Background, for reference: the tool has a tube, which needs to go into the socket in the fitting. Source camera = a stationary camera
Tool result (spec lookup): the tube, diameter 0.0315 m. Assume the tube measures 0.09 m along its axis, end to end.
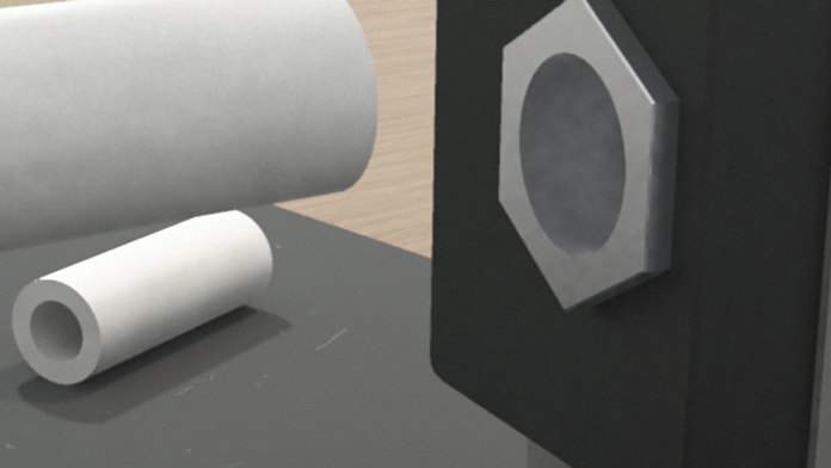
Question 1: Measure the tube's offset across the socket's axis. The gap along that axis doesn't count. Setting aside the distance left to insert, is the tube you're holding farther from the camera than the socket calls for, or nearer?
Nearer
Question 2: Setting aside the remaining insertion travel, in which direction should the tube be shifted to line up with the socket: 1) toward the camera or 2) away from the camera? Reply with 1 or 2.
2
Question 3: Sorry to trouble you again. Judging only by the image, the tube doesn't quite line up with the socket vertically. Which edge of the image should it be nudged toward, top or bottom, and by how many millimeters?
Bottom, 14.5 mm
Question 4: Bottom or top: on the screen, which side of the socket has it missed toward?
top
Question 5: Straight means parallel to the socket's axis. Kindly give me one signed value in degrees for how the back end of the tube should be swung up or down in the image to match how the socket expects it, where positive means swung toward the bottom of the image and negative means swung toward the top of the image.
-3°
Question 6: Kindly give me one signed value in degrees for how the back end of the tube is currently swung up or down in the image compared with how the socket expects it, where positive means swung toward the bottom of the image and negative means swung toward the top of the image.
+3°
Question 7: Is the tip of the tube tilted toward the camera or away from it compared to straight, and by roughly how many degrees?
Away from the camera, 6°
